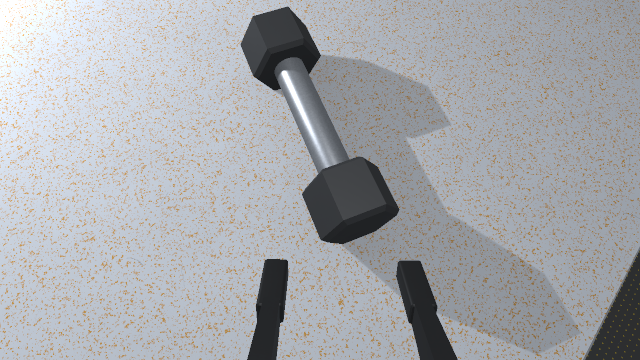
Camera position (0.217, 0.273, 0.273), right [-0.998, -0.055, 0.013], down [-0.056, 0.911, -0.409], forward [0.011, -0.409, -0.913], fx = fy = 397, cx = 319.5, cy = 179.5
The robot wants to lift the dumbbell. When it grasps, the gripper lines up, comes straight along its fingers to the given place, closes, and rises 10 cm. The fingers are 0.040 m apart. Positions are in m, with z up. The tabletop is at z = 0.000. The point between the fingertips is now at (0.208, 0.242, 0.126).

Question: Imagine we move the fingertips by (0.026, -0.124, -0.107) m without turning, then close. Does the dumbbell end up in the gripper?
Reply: No
